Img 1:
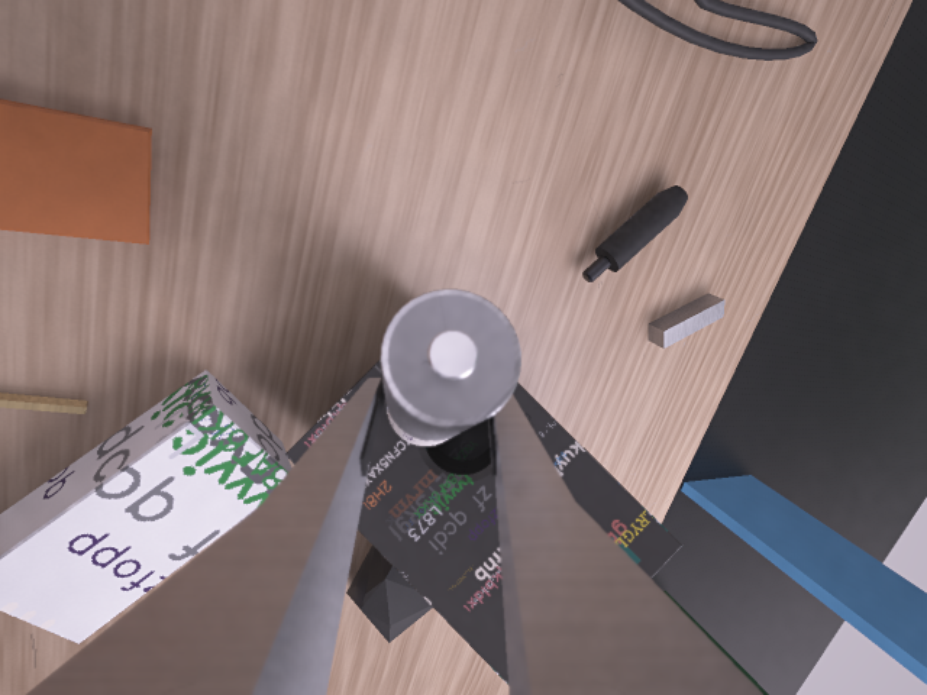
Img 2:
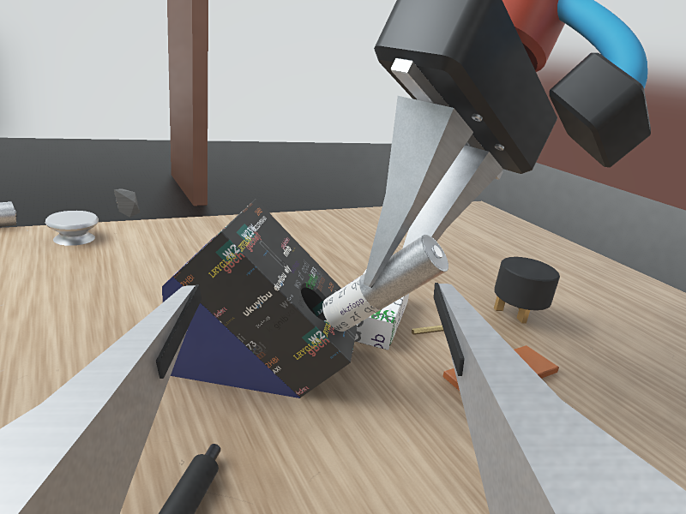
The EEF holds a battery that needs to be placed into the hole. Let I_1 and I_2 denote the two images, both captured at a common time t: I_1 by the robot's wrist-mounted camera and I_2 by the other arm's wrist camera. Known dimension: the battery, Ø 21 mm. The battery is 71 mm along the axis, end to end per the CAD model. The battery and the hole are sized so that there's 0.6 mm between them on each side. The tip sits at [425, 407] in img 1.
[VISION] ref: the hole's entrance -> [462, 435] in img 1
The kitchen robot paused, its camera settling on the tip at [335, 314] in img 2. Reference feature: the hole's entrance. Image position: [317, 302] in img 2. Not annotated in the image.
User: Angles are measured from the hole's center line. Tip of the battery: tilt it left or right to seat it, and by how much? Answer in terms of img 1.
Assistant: Right by 7°

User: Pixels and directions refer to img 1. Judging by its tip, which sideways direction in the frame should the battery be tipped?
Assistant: Right

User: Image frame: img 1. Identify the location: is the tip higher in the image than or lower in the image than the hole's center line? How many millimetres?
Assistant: higher, 8 mm

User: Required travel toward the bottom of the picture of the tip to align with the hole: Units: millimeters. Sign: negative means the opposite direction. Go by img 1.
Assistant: 8

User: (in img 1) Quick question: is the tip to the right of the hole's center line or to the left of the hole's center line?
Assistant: left

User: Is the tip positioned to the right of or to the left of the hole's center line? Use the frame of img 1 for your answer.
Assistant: left

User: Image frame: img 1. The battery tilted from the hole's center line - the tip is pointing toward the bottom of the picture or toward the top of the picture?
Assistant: down

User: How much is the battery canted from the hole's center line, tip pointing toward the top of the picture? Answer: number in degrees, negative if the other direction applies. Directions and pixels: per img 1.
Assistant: -9
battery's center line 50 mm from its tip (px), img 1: [441, 377]
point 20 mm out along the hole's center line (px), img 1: [462, 443]
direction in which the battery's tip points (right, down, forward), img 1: [-0.12, 0.22, 0.97]
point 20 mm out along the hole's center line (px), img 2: [343, 281]
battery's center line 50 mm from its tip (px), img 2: [404, 272]
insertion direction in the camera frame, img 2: [-0.73, 0.59, 0.34]
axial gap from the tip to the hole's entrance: 2 mm
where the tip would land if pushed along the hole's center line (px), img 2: [333, 316]
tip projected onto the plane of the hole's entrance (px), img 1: [426, 407]

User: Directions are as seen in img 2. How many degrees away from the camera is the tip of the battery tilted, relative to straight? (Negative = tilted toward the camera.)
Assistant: 11°

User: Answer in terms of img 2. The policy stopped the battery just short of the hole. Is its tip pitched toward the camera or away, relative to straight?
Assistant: Its tip is pitched away from the camera.

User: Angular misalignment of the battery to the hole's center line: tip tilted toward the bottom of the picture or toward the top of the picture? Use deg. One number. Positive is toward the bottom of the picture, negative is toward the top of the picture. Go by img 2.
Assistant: -4

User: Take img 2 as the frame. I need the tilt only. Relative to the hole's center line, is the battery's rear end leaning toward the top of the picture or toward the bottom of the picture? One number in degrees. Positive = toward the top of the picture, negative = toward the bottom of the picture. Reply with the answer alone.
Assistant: -4
